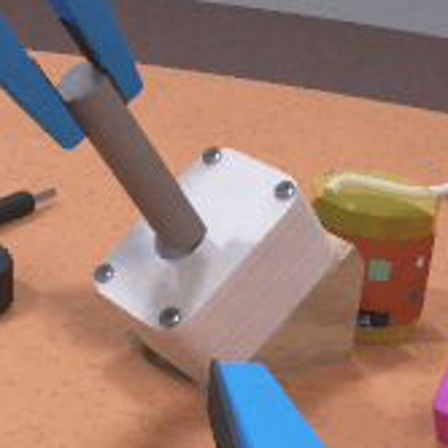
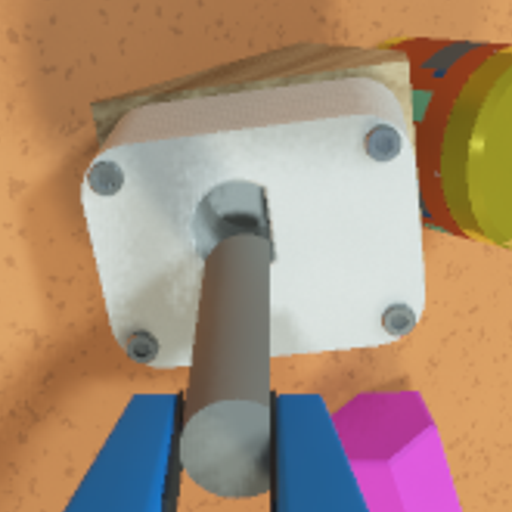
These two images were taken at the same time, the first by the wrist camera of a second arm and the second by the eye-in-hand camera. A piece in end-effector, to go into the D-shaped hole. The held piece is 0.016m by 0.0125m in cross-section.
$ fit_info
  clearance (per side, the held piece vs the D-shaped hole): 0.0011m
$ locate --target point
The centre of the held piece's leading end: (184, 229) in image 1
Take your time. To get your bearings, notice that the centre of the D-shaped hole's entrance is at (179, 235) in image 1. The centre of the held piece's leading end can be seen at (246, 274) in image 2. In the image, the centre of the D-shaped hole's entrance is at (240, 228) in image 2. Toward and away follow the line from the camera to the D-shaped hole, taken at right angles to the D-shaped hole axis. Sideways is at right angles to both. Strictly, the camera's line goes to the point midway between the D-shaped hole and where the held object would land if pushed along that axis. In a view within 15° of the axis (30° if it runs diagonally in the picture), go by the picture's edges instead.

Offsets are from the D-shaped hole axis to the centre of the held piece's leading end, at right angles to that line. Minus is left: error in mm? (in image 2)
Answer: 3 mm
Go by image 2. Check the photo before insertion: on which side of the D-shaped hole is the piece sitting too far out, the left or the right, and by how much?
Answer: The right, 3 mm
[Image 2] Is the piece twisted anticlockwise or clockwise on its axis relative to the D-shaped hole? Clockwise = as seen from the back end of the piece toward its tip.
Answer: clockwise
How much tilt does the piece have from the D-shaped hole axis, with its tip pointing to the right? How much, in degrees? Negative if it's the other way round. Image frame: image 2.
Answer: -2
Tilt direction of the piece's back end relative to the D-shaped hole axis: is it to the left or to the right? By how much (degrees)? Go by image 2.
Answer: right, 2 deg
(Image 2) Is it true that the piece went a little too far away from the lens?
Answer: Yes
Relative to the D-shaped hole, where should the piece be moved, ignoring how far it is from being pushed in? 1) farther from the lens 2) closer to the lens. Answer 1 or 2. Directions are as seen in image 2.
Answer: 2
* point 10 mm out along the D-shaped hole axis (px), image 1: (164, 215)
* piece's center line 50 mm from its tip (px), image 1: (105, 112)
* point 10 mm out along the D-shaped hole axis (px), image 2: (236, 247)
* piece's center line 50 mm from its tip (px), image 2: (239, 404)
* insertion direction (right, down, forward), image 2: [0.04, -0.49, 0.87]
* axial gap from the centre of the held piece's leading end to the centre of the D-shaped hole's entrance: 6 mm
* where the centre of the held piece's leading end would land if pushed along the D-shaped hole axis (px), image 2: (248, 262)
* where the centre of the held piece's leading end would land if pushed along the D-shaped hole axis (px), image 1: (194, 241)
